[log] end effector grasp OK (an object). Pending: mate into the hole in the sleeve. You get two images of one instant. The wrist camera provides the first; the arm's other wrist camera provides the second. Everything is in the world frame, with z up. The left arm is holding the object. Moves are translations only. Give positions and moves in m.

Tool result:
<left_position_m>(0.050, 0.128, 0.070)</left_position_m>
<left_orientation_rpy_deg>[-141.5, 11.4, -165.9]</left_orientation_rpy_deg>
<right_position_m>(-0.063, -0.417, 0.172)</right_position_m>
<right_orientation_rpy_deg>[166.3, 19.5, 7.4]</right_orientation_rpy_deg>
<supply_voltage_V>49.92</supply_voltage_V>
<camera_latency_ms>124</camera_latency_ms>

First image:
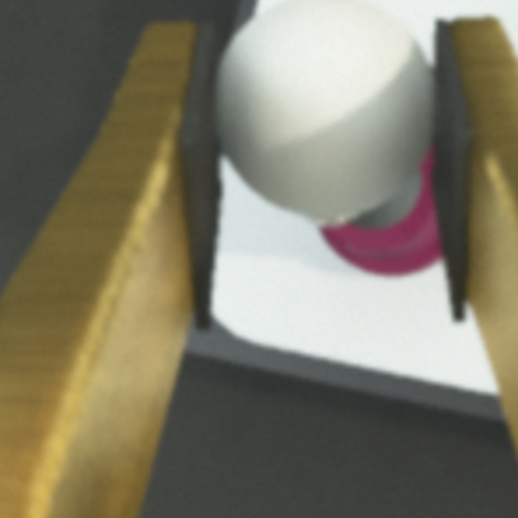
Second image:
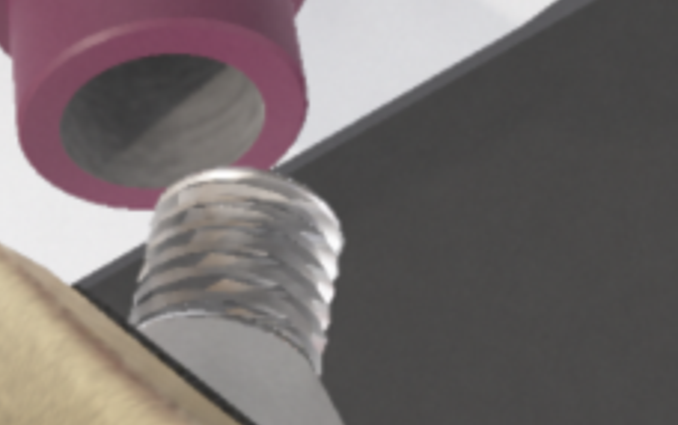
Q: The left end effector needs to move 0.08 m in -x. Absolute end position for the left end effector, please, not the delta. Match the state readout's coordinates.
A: (-0.030, 0.128, 0.070)
